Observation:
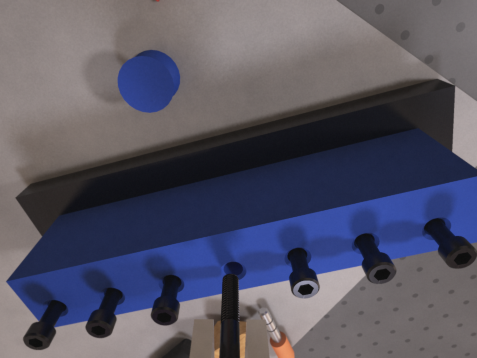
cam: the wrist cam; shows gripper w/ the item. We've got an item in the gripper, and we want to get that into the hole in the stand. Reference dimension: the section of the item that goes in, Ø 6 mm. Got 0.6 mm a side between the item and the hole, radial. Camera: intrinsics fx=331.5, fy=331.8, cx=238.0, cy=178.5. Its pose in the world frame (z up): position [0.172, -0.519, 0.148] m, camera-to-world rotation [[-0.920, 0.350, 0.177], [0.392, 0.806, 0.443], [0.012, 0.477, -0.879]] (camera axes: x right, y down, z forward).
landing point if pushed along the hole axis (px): [230, 269]
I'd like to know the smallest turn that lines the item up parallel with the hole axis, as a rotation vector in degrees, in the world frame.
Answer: [0, 0, 0]
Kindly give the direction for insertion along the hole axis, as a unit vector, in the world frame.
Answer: [0.00, 0.00, -1.00]
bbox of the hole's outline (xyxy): [223, 264, 243, 278]
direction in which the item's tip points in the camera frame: [-0.01, -0.48, 0.88]
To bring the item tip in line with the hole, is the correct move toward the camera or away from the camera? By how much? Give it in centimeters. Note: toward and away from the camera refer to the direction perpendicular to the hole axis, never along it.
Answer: 0.07 cm away
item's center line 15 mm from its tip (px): [230, 314]
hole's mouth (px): [233, 271]
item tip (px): [230, 279]
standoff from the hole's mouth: 0.46 cm
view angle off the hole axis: 44°
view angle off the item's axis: 45°
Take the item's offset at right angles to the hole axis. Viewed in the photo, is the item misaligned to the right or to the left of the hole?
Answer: Left
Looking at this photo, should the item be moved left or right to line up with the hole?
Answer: It should be moved right.
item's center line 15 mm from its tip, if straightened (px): [230, 314]
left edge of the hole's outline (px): [223, 271]
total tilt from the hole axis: 0°
